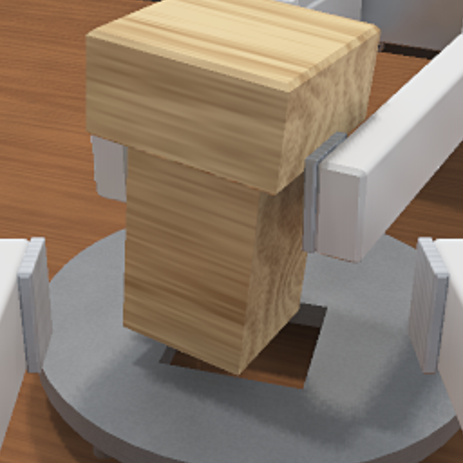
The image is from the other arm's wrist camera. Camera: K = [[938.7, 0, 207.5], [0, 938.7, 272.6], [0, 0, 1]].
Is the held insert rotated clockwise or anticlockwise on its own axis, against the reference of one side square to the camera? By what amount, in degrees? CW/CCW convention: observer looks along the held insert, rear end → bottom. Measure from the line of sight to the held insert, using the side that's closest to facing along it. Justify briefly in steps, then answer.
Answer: Across its bottom, its midline runs from (158, 296) to (270, 340)
Square to the camera, that would run from (148, 311) to (277, 323)
So it's rolled about 27° clockwise
Answer: clockwise, 27°
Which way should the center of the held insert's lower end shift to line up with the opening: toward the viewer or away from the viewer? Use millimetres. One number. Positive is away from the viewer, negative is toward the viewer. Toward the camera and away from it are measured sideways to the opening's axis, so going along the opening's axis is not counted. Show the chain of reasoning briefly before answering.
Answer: Bottom at (212, 317), opening at (246, 333)
Gap along the axis ≈ 9.0 mm
Pushed straight in, it lands at (212, 350)
Its miss has a component of 18.1 px toward the viewer
Scale that way ≈ 2.62 px/mm
Offset = 18.1 / 2.62 = 6.9 mm
Answer: 6.9
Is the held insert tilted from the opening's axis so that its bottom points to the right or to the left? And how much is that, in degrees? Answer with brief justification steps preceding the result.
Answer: Bottom at (212, 317)
50 mm back along its center line: (232, 105)
If it were straight, that would be at (217, 104)
The difference has a component of 15.6 px to the right
At about 5.23 px/mm, that's 15.6 / 5.23 = 3.0 mm
Its rear end leans asin(3.0 / 50) = 3° that way, so its bottom points to the left
Answer: left, 3°
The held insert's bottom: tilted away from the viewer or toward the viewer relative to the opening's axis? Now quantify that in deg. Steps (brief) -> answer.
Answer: If it were straight, the held insert would be seen about 55° from end-on
It's seen about 54° from end-on
Its rear end leans 55 - 54 = 1° toward the viewer, so its bottom points away from the viewer
Answer: away, 1°
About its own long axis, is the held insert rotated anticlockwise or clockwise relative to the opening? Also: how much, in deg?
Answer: clockwise, 15°
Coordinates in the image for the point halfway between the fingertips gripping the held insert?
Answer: (216, 186)
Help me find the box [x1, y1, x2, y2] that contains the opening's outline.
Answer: [158, 285, 327, 389]
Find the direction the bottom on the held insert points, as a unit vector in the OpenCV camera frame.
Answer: [-0.07, 0.84, 0.55]
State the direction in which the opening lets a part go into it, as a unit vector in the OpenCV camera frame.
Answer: [-0.01, 0.84, 0.54]
